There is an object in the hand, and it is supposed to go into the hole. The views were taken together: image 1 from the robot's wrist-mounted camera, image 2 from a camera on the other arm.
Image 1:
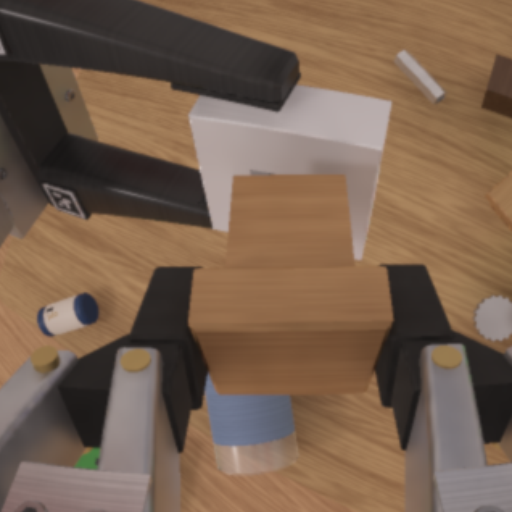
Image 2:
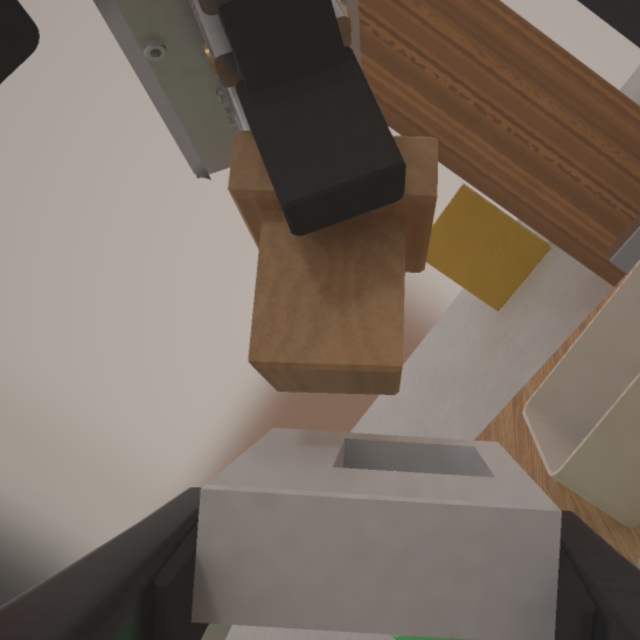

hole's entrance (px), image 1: (297, 209)
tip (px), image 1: (289, 208)
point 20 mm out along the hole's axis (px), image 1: (275, 275)
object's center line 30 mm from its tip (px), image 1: (290, 334)
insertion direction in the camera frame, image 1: [0.26, -0.82, 0.51]
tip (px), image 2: (331, 382)
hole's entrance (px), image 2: (411, 455)
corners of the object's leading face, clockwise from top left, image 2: (253, 367), (397, 372), (394, 395), (277, 391)
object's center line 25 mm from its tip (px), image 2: (339, 240)
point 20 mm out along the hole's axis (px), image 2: (419, 330)
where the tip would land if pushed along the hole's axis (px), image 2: (326, 448)
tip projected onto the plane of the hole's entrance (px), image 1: (301, 172)
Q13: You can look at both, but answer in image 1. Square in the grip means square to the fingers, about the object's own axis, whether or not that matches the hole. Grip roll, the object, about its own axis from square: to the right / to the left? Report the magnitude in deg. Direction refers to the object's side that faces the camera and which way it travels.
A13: 0 degrees
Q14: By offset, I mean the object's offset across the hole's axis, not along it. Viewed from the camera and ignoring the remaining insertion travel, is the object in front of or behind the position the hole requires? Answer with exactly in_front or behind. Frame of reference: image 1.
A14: in_front
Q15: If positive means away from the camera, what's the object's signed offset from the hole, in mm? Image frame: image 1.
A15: -13.6 mm
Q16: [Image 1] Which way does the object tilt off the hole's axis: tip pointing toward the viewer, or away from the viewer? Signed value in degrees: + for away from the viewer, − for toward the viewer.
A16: 5
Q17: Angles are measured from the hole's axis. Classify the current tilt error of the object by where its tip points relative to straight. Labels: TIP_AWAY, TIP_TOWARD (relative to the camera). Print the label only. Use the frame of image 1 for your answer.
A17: TIP_AWAY
